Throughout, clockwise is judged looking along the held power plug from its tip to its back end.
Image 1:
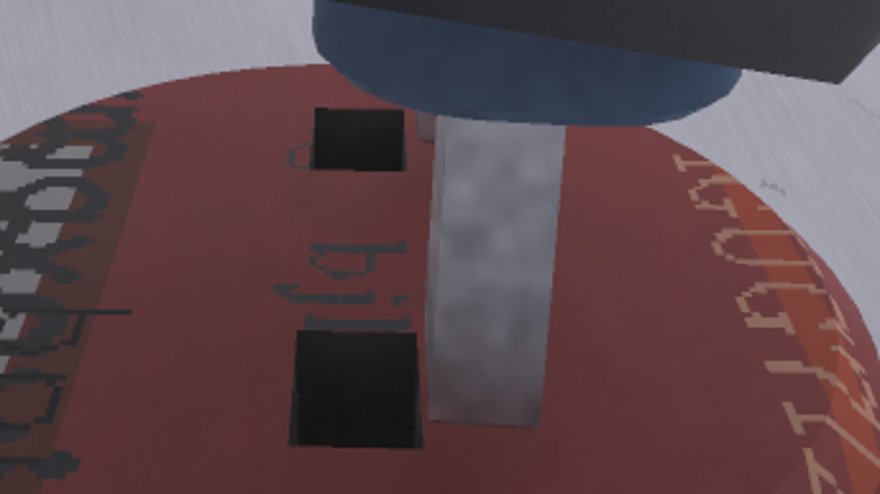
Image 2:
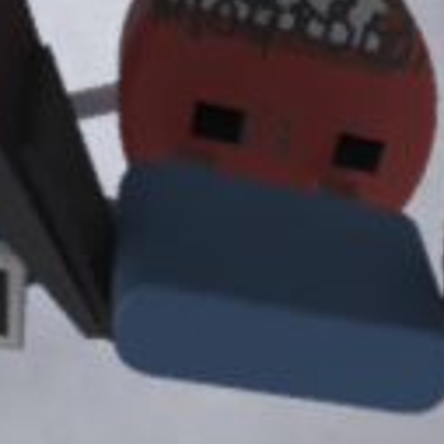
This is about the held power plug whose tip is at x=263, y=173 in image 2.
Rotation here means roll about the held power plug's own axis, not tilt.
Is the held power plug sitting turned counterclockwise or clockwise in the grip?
counterclockwise

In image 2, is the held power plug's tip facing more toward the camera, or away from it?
away
